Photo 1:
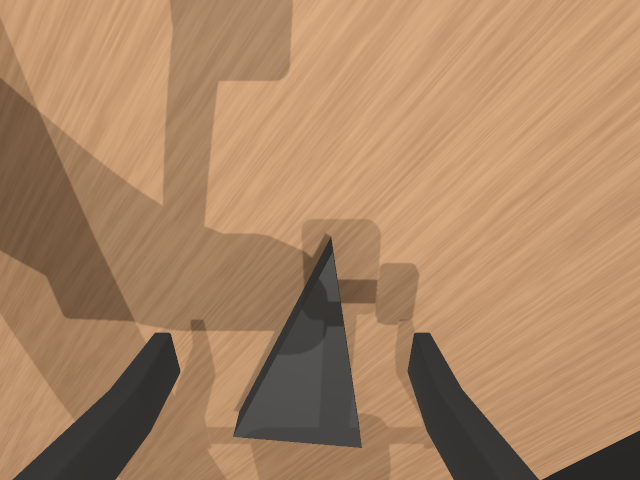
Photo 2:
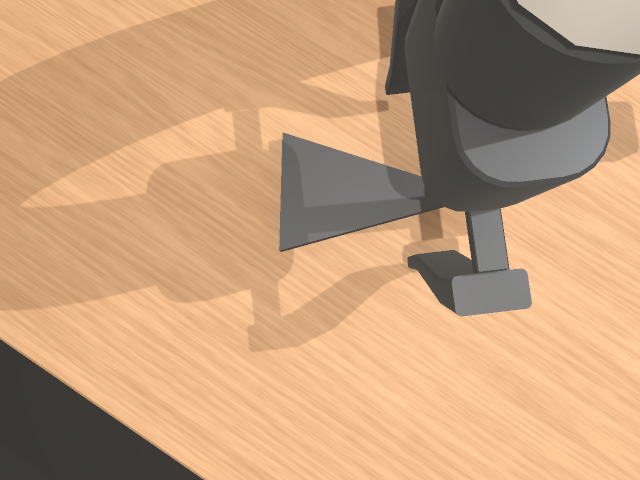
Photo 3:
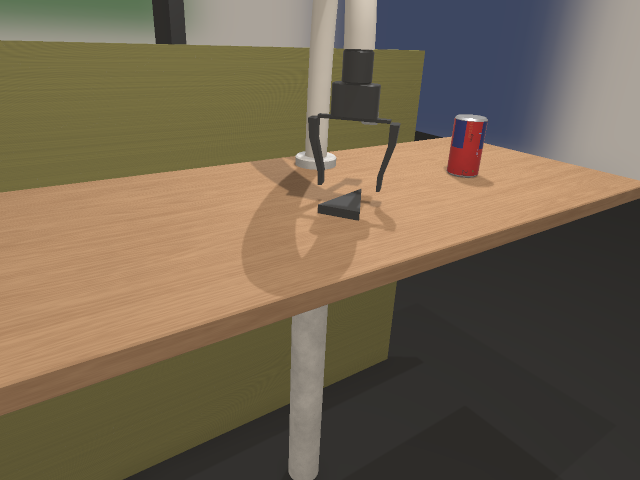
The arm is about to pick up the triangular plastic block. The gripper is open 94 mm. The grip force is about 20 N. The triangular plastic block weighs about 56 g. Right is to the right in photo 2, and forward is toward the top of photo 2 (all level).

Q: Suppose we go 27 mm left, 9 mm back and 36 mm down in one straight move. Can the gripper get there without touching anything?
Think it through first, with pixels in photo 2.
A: Path of the gripper's tip: (415, 172) to (363, 197)
Height above the table: 28 mm to -8 mm
After 37 mm, a finger hits the table at (400, 267).
Answer: No
